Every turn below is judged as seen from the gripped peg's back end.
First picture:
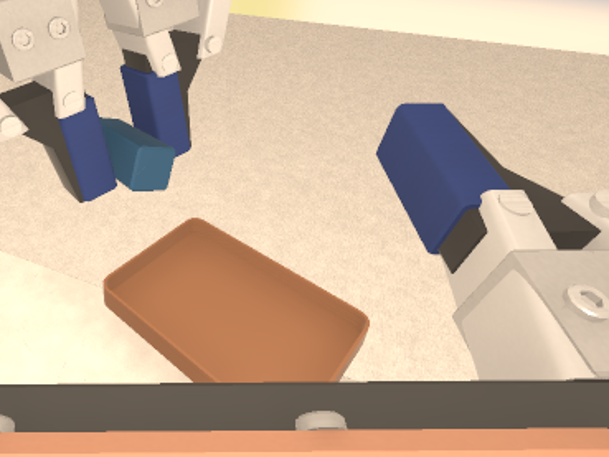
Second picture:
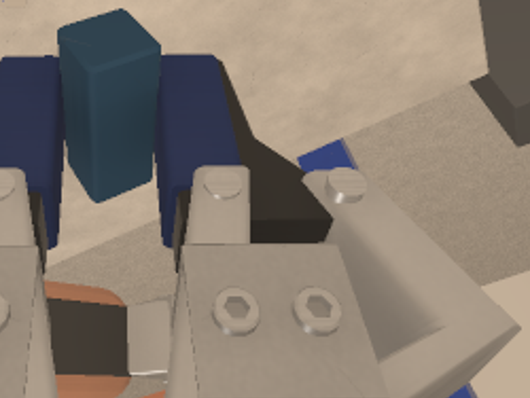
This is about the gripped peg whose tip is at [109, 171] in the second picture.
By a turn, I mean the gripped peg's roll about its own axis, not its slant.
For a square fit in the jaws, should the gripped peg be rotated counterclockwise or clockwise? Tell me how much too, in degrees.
Clockwise, 27.6°
